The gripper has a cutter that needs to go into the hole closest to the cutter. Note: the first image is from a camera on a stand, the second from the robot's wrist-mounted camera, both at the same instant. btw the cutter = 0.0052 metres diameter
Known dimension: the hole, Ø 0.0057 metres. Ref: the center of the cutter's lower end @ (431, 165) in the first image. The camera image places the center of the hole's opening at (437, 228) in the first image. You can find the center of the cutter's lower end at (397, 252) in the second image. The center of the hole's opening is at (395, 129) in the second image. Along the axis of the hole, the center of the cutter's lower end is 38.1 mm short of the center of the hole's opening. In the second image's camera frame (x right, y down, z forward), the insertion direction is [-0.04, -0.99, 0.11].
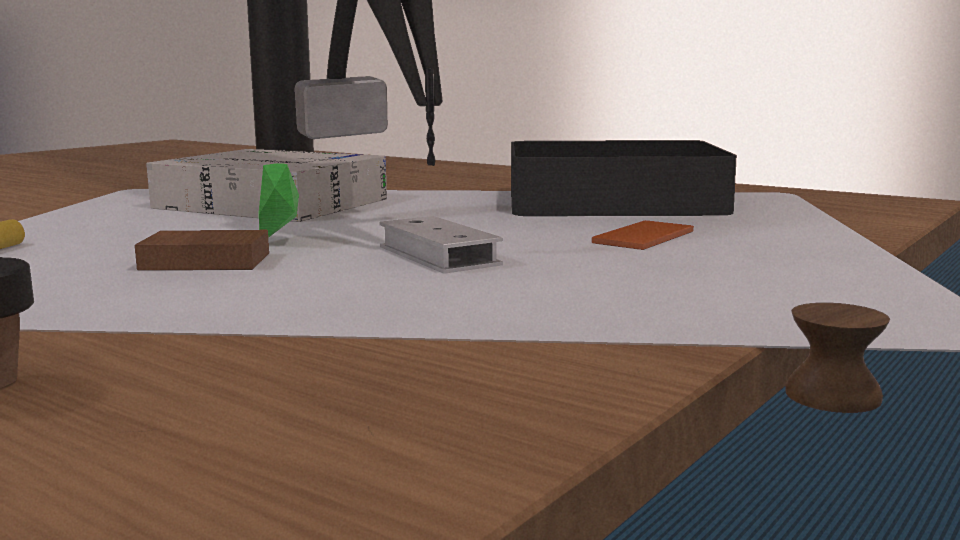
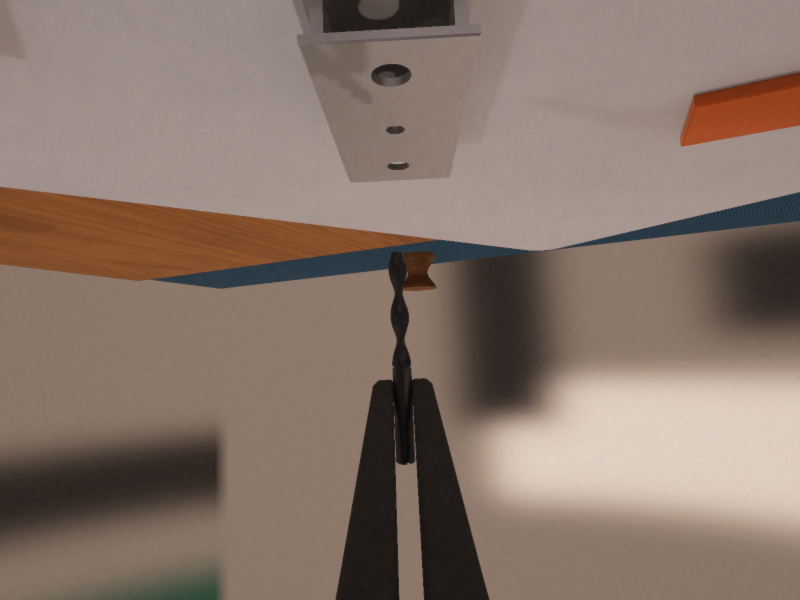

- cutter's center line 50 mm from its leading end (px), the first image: (429, 80)
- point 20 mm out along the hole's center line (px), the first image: (436, 196)
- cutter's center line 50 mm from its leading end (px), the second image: (404, 435)
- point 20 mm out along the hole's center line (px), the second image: (398, 194)
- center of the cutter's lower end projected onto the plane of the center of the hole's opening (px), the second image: (391, 123)
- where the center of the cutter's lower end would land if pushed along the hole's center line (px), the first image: (432, 227)
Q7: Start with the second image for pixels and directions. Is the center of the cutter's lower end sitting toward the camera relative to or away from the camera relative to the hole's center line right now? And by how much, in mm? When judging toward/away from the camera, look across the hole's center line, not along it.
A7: toward, 4.4 mm
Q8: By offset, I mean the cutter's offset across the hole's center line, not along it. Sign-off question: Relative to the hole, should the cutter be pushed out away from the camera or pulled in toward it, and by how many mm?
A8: Out away from the camera, 4.4 mm
